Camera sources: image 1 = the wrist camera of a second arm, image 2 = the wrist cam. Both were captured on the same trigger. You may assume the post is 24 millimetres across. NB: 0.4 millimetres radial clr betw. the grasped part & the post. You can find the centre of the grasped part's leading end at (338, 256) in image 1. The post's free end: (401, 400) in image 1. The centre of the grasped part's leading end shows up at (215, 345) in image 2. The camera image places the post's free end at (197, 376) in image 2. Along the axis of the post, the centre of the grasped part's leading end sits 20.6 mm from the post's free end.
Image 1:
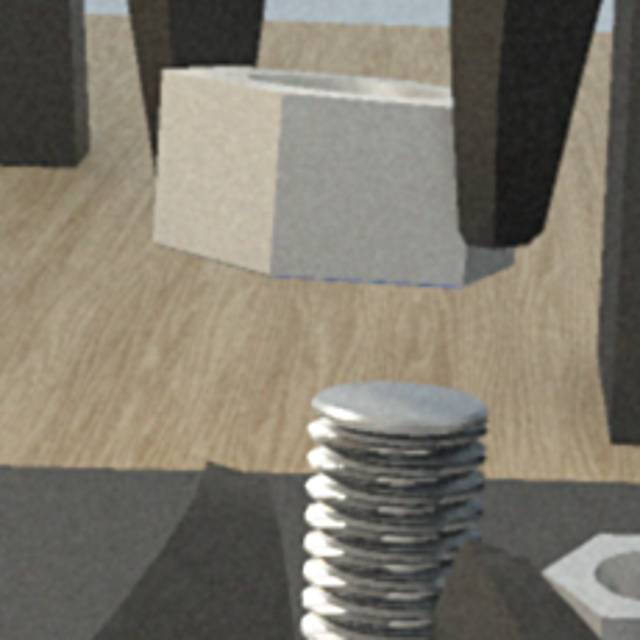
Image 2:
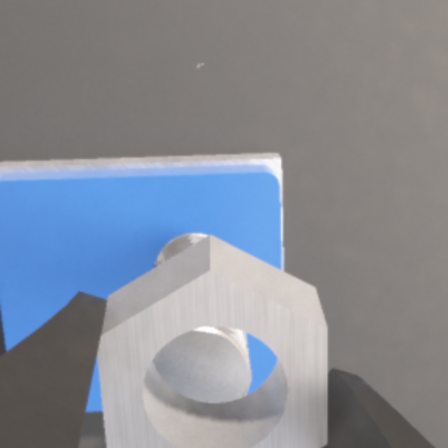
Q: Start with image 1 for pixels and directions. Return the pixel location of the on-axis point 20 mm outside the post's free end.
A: (409, 248)
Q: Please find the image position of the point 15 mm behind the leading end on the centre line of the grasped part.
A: (347, 132)
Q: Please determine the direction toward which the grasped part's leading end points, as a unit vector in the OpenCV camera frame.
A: [-0.10, 0.97, 0.24]
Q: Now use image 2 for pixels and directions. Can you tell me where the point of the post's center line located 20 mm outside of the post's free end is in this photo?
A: (198, 418)
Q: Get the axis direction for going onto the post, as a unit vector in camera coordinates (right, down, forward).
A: [-0.12, -0.35, 0.93]
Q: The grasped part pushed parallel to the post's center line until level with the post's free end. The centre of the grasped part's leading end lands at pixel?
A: (212, 308)
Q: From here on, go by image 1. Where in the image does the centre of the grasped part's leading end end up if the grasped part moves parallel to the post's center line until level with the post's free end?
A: (330, 421)
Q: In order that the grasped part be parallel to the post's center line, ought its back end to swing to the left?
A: yes
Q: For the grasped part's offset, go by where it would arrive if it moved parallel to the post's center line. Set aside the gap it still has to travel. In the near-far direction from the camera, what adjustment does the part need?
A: Move it farther from the camera.
